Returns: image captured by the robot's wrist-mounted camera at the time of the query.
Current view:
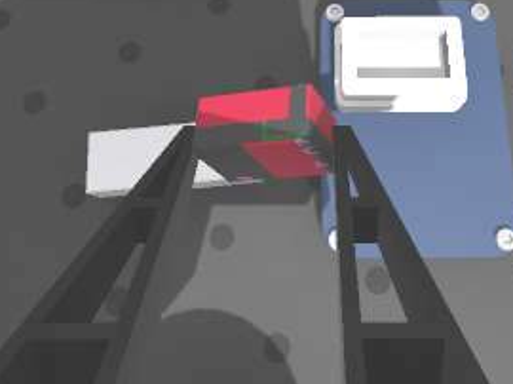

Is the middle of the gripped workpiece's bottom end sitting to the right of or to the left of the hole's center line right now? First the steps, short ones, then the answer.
Lower end at (283, 152), hole at (402, 53)
Gap along the axis ≈ 46.1 mm
Pushed straight in, it lands at (291, 176)
Its miss has a component of 114.3 px to the left
Scale that way ≈ 3.05 px/mm
Offset = 114.3 / 3.05 = 37.5 mm
Answer: Left
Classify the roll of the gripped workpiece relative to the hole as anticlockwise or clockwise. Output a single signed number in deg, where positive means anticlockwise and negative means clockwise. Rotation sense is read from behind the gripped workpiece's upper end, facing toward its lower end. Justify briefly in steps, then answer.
Across its lower end, its midline runs from (235, 156) to (334, 147)
Matched to the hole, that would run from (235, 156) to (334, 147)
So it's rolled about 0°
Answer: 0
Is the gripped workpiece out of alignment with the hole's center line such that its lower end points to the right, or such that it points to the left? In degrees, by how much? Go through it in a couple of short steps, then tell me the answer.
Lower end at (283, 152)
20 mm back along its center line: (252, 119)
If it were straight, that would be at (279, 136)
The difference has a component of 27.5 px to the left
At about 4.54 px/mm, that's 27.5 / 4.54 = 6.1 mm
Its upper end leans asin(6.1 / 20) = 18° that way, so its lower end points to the right
Answer: 18° right
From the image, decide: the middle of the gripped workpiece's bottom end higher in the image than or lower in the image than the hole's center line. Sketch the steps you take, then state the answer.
Lower end at (283, 152), hole at (402, 53)
Gap along the axis ≈ 46.1 mm
Pushed straight in, it lands at (291, 176)
Its miss has a component of 122.2 px toward the bottom of the picture
Scale that way ≈ 3.03 px/mm
Offset = 122.2 / 3.03 = 40.3 mm
Answer: Lower
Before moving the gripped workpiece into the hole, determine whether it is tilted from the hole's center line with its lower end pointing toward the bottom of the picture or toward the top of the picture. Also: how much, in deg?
12° down
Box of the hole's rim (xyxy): [356, 29, 451, 78]
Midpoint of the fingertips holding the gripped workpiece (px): (267, 134)
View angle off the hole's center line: 20°
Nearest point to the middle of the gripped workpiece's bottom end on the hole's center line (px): (424, 1)
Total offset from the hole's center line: 55.1 mm
